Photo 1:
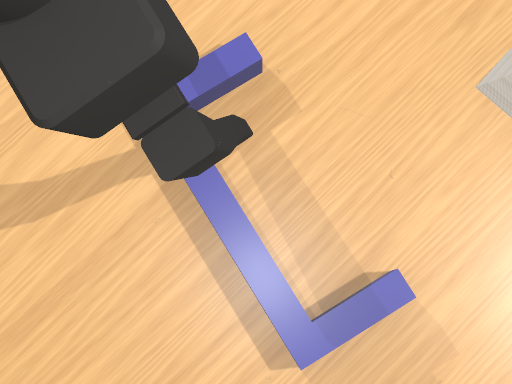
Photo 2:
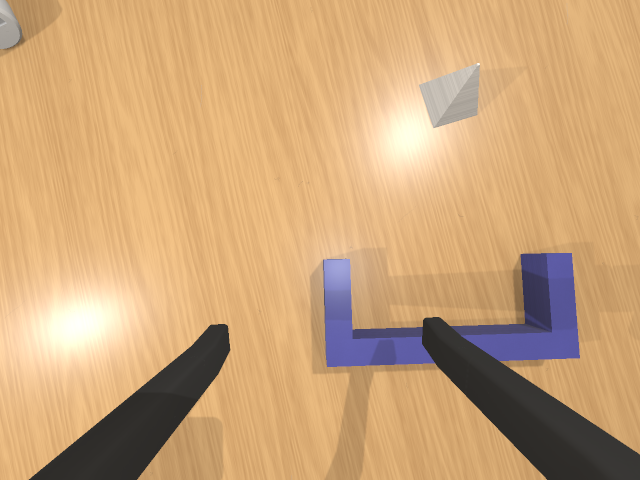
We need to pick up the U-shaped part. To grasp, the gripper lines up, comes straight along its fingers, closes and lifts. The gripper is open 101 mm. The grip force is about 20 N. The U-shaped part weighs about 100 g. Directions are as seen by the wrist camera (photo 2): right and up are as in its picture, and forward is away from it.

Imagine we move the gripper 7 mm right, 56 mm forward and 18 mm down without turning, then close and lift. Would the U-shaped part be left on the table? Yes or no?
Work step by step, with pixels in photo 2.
Open fingertips: (264, 336) and (404, 331)
Their height above the table: 6 mm
Way in: a finger hits the U-shaped part at (426, 359).
Answer: Yes

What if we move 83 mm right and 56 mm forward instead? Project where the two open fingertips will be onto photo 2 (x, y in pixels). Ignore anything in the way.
(369, 311) and (509, 307)

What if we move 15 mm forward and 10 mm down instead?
(237, 346) and (413, 340)

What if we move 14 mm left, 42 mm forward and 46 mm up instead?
(228, 248) and (380, 243)

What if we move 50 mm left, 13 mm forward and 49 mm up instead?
(147, 243) and (326, 238)

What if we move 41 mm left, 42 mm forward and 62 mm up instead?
(186, 223) and (338, 219)

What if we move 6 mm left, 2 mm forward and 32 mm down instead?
(218, 397) and (409, 390)

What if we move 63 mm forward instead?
(256, 309) and (392, 304)

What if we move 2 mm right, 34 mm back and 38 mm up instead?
(206, 271) and (455, 264)
